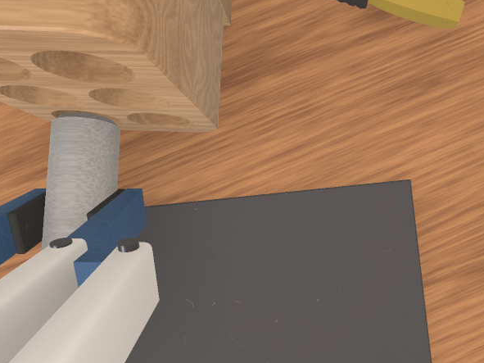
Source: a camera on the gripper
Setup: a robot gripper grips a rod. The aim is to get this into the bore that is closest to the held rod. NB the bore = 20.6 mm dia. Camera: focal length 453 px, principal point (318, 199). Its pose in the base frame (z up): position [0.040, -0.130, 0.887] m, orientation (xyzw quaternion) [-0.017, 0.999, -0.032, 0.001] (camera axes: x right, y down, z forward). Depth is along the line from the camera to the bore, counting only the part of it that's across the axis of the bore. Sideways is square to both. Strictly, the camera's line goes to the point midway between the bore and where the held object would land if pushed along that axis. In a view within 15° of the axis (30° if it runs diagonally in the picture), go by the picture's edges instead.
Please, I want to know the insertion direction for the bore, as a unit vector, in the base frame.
[0.00, -1.00, 0.00]
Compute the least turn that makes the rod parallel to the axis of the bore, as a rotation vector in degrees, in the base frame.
[-4, 0, -2]
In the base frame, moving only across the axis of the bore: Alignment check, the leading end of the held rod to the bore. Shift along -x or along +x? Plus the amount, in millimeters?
0.1 mm +x
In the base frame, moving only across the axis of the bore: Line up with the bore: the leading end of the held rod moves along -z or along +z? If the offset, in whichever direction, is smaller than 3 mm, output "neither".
neither
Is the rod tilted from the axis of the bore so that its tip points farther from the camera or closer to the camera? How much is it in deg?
4 degrees farther
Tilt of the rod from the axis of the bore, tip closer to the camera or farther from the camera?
Farther
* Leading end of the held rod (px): (87, 120)
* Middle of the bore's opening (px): (87, 118)
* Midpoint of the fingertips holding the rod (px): (91, 206)
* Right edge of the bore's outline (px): (122, 122)
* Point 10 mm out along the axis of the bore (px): (85, 148)
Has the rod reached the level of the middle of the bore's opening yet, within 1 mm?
Yes
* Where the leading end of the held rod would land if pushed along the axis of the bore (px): (87, 118)
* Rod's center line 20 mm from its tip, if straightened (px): (83, 181)
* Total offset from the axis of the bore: 0.3 mm
